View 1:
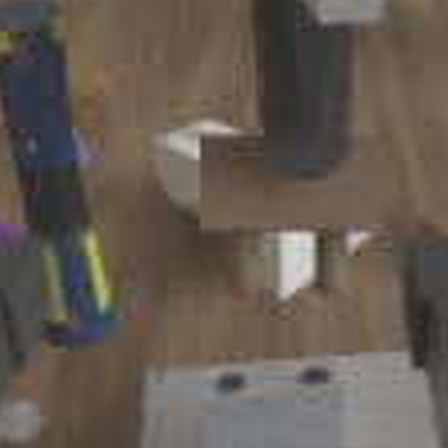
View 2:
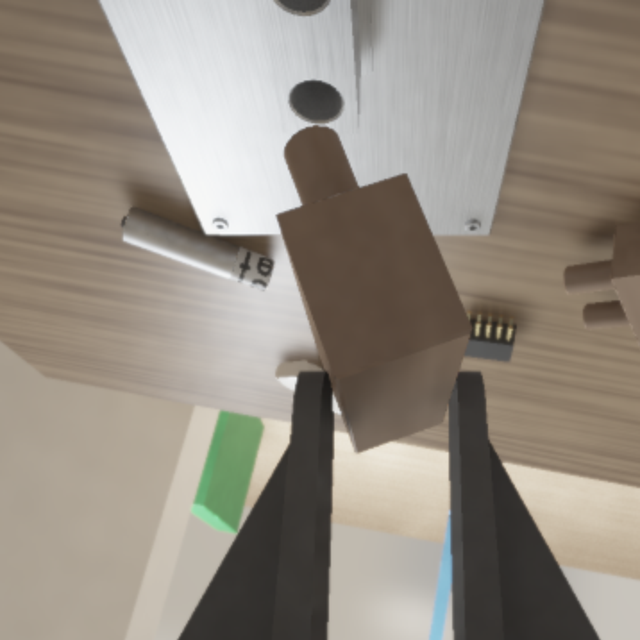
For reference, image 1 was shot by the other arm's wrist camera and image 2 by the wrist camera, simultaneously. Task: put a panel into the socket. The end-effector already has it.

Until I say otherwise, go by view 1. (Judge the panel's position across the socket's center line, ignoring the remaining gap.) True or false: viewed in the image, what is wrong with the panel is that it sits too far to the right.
True

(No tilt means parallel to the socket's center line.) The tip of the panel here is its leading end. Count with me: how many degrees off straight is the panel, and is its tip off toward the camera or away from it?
21 degrees, toward the camera.

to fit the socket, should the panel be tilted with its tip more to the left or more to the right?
right

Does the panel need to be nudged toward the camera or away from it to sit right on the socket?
Toward it

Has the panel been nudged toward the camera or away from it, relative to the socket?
Away from it

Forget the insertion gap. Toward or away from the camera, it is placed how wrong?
Too far away from the camera
